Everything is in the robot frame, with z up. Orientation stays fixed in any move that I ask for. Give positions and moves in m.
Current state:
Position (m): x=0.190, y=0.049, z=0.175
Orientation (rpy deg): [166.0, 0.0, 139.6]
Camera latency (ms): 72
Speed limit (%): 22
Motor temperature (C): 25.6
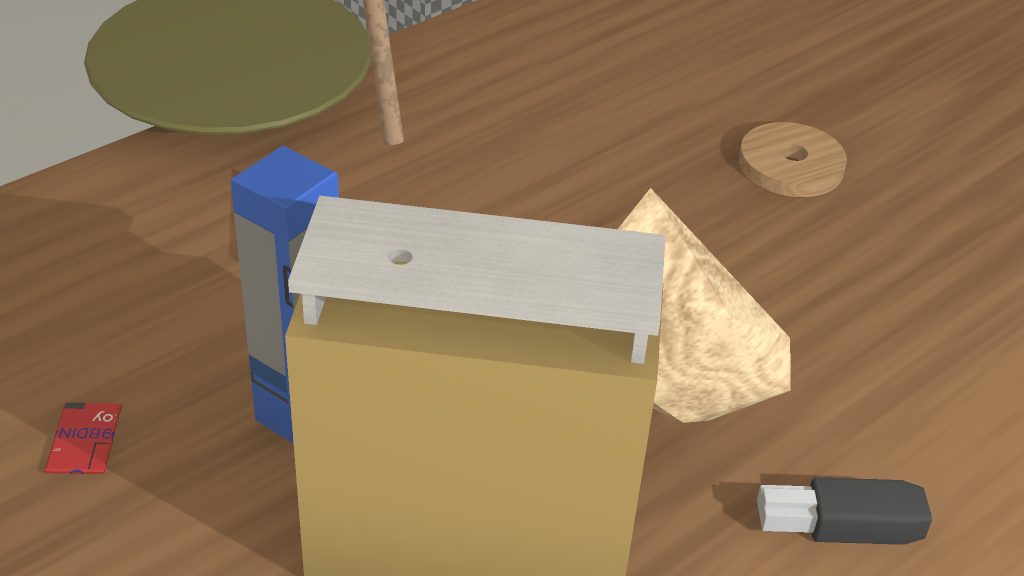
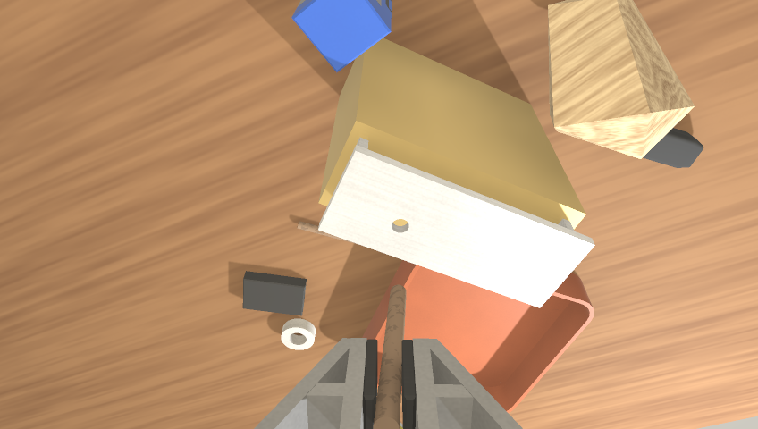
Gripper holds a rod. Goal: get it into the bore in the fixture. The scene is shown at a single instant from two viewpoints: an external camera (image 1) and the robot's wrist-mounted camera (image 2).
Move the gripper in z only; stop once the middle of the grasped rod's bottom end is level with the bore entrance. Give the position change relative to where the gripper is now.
x=0.000, y=0.000, z=-0.032
